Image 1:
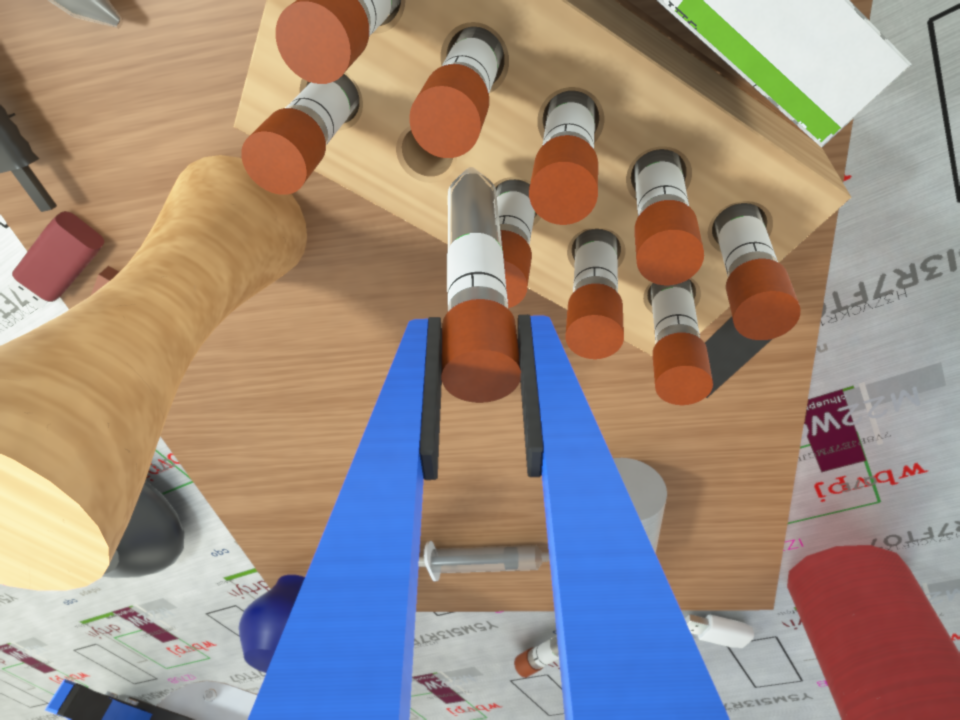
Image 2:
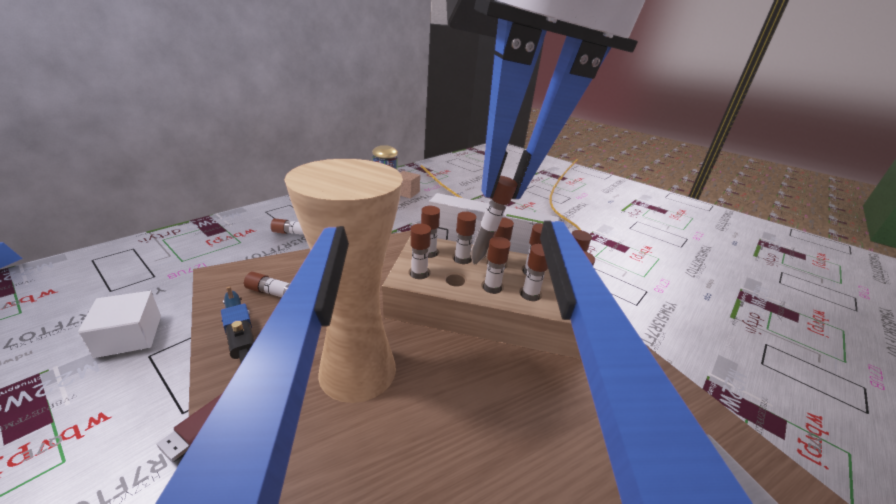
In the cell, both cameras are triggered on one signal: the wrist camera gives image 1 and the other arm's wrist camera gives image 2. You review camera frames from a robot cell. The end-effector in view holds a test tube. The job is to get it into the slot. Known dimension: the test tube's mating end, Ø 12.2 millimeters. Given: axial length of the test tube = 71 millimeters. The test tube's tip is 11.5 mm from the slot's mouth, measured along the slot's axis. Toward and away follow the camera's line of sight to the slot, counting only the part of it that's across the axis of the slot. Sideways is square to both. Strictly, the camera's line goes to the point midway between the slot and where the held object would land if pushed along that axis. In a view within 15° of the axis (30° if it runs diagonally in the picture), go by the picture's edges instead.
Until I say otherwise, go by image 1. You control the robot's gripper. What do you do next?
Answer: Tilt the test tube's back end 11 deg left, pivoting on its leading end. Shift the test tube 13 mm left and 7 mm to the far side. Then slide it straight in.
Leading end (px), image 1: (471, 172)
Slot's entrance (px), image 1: (426, 153)
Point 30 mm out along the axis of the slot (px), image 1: (400, 206)
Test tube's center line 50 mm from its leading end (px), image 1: (477, 300)
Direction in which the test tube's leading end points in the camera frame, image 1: [-0.04, -0.73, 0.68]
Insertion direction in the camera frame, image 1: [0.14, -0.67, 0.73]
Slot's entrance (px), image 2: (455, 279)
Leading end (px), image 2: (474, 264)
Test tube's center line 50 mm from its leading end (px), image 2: (496, 208)
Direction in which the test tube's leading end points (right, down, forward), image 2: [-0.26, 0.77, 0.58]
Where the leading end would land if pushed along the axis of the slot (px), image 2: (472, 275)
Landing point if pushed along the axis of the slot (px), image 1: (477, 153)
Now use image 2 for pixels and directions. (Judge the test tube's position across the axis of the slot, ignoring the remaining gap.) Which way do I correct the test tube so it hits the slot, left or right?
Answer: left
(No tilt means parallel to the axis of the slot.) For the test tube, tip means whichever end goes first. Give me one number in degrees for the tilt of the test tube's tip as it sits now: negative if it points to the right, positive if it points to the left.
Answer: +11°
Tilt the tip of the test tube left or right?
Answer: Right
